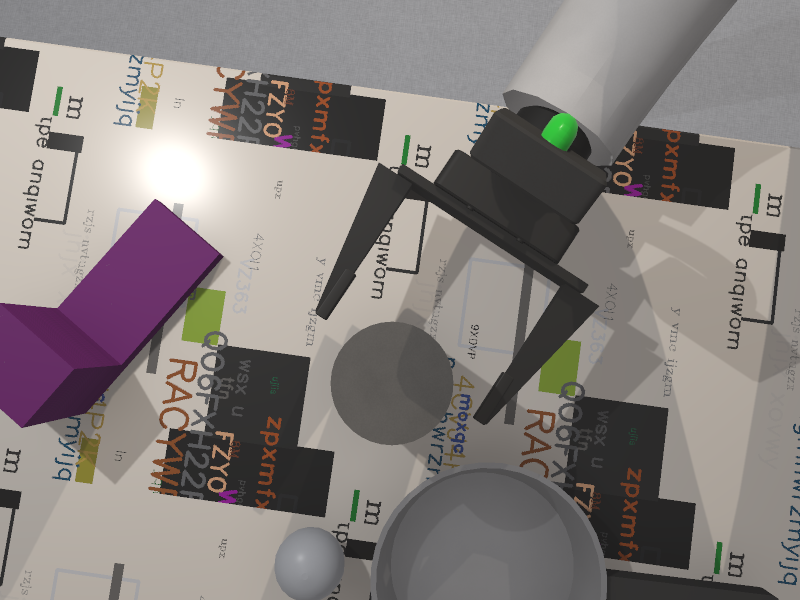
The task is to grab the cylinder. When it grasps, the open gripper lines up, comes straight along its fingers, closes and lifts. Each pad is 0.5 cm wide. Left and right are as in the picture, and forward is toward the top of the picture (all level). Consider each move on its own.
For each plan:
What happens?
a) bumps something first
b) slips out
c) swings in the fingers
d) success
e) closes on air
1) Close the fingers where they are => d
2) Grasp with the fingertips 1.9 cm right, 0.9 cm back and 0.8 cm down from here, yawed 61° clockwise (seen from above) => b
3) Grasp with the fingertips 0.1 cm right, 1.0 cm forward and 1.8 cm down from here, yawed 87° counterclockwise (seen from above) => d
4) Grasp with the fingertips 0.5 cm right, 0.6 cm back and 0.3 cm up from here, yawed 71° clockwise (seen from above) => d
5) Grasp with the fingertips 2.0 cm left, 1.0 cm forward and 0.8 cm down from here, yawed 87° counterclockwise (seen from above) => b
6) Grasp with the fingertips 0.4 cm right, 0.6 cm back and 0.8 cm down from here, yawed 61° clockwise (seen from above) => d
